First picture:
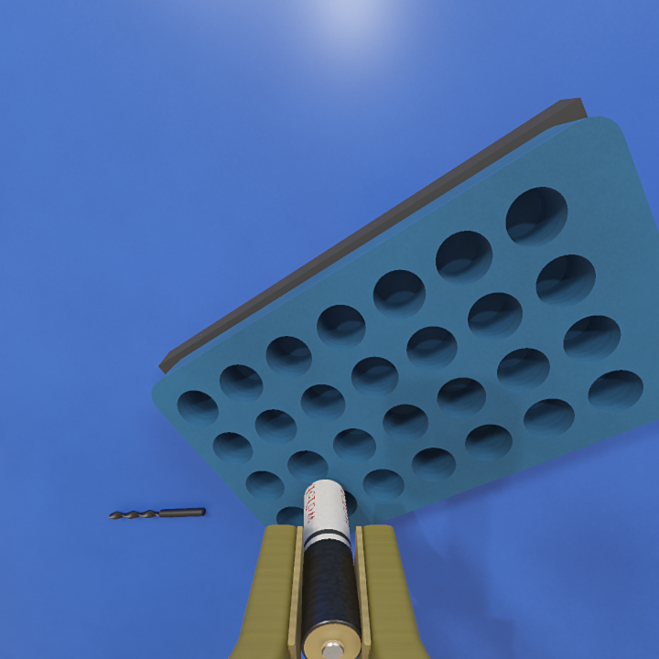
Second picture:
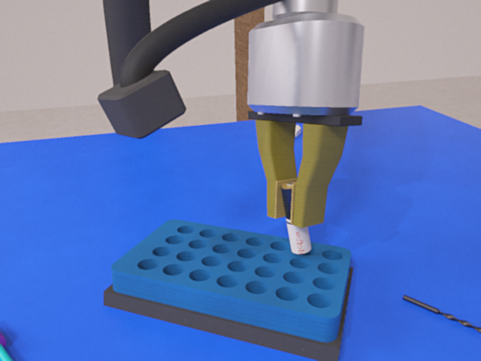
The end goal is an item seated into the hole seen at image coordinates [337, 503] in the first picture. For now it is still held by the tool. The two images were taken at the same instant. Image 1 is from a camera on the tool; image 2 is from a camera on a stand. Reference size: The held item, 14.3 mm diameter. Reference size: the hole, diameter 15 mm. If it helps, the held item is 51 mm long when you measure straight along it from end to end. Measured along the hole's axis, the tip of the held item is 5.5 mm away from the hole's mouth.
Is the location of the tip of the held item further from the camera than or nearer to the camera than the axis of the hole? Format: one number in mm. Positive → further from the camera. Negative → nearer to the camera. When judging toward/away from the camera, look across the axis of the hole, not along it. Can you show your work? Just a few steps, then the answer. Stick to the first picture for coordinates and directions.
The first picture: leading end at [324, 496], hole at [337, 503]
The second picture: leading end at [301, 249], hole at [305, 250]
Let g be the gap along the axis, d the offset away from the first picture's camera, and s the offset to the right in the first picture
s ≈ -5.0 mm
In the first picture it looks -1.8 mm out along the axis: 0.74 g + 0.67 d + 0.01 s = -1.8
In the second picture it looks -2.9 mm across the axis (right is positive): 0.73 d - 0.68 s = -2.9
Solving: g = 5.4 mm, d = -8.6 mm
Answer: -8.6

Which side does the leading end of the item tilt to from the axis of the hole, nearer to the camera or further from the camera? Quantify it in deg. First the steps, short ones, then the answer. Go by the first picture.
If it were straight, the item would be seen about 47° from end-on
It's seen about 38° from end-on
Its tail end leans 47 - 38 = 9° nearer to the camera, so its leading end points further from the camera
Answer: 9° further

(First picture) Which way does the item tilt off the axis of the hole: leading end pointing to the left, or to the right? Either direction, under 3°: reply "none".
Left

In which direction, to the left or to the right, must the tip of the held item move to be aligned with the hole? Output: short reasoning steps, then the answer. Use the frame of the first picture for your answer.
Leading end at [324, 496], hole at [337, 503]
Gap along the axis ≈ 5.5 mm
Pushed straight in, it lands at [326, 484]
Its miss has a component of 13.4 px to the left
Scale that way ≈ 2.69 px/mm
Offset = 13.4 / 2.69 = 5.0 mm
Answer: Right

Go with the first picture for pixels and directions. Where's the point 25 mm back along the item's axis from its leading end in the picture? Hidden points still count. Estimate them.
[327, 554]

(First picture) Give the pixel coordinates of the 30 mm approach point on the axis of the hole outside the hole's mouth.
[328, 584]

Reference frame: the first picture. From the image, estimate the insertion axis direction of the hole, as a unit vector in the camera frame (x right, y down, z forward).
[0.11, -0.38, 0.92]

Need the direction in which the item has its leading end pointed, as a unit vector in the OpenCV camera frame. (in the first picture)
[-0.05, -0.24, 0.97]

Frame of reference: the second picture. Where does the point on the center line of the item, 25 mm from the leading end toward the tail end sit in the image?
[296, 218]

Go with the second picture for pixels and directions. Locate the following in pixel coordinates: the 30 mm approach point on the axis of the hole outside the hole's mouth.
[308, 213]

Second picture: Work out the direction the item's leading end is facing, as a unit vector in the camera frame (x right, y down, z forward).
[0.20, 0.94, 0.29]

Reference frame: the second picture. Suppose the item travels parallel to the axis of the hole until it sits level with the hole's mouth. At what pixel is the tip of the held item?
[301, 256]

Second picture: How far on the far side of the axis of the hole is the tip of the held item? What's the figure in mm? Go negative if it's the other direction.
-9.4
